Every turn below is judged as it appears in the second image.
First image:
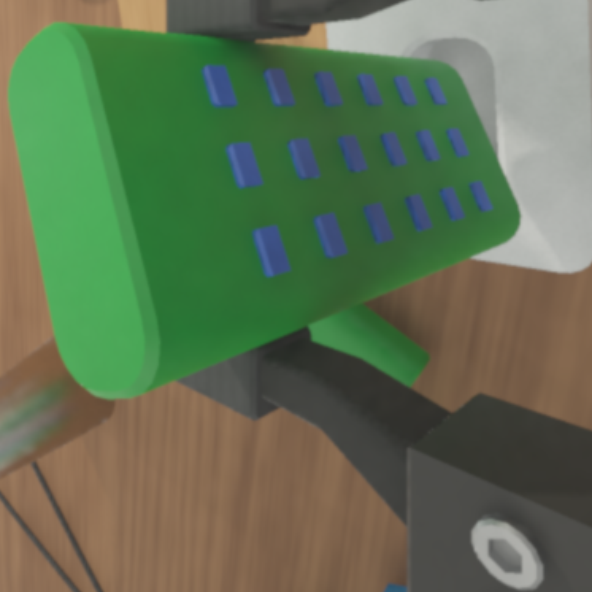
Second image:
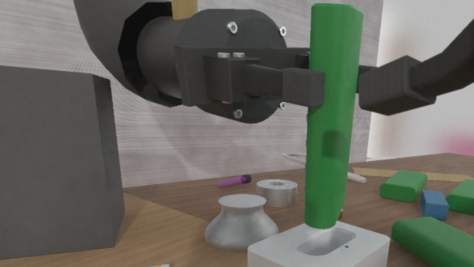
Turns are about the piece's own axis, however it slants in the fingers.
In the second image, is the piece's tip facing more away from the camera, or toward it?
away
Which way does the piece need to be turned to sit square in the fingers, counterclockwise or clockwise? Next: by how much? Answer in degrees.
22° clockwise
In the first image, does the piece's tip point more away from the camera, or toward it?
away
